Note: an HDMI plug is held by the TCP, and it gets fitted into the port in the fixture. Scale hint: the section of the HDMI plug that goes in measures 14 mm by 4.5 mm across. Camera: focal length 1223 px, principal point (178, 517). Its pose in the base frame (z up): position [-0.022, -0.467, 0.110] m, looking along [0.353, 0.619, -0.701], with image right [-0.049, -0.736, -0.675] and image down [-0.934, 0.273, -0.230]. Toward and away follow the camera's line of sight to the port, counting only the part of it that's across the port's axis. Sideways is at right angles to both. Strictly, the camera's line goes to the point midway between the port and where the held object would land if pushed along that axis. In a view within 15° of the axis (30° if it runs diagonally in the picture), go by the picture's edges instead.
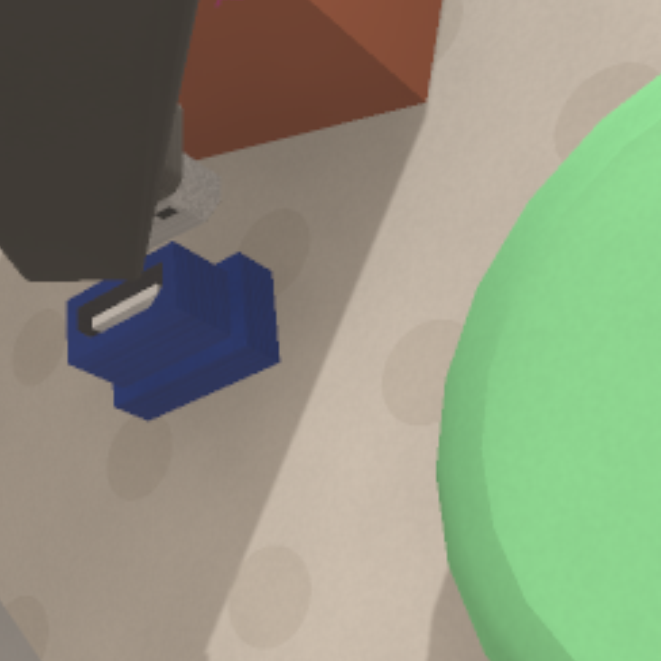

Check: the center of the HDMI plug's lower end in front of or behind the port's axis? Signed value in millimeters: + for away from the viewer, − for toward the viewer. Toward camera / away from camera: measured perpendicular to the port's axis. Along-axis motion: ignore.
-13.9
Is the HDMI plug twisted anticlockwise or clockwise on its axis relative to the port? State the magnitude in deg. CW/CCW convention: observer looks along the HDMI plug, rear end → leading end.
4° clockwise
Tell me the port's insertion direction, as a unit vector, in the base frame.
[0.00, 0.00, -1.00]
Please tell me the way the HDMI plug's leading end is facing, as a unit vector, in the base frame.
[0.00, 0.00, -1.00]
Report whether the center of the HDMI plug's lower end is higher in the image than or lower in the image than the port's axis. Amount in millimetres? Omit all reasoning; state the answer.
11.0 mm higher
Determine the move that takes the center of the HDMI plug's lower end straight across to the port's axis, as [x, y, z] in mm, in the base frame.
[1.5, 17.7, 0.0]
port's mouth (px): (118, 304)
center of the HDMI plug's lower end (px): (172, 221)
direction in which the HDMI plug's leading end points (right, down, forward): [0.67, 0.23, 0.70]
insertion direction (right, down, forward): [0.67, 0.23, 0.70]
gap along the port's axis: 9.6 mm
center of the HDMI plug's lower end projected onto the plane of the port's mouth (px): (230, 255)
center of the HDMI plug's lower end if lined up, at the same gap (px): (60, 275)
